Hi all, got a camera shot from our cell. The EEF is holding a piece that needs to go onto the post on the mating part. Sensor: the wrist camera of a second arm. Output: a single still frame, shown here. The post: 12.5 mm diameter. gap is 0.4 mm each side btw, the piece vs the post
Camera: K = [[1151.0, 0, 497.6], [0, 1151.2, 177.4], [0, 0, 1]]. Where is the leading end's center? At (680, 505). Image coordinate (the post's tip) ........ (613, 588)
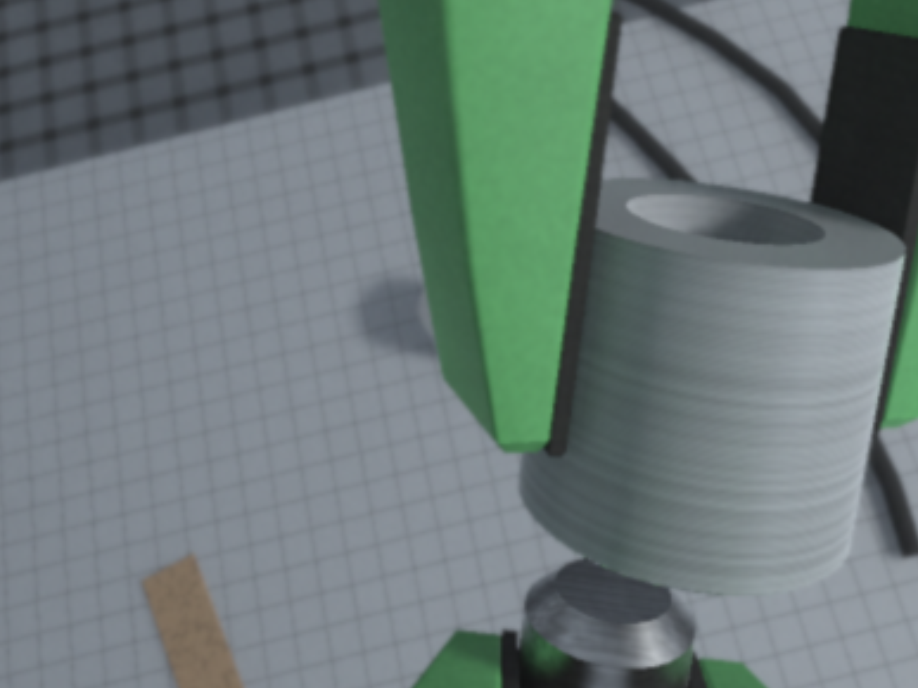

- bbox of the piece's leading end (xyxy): [517, 434, 849, 597]
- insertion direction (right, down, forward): [-0.10, 0.97, 0.22]
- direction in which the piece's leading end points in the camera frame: [-0.11, 0.97, 0.20]
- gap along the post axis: 7.3 mm
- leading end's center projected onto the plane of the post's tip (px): (666, 597)
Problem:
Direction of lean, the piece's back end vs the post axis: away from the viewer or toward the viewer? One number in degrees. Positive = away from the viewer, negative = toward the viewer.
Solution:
1
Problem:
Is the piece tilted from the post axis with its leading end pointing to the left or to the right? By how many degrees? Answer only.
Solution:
0°
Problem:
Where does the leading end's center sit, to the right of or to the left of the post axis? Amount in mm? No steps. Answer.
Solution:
3.9 mm right
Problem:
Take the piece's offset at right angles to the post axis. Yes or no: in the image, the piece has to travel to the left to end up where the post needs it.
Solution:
Yes
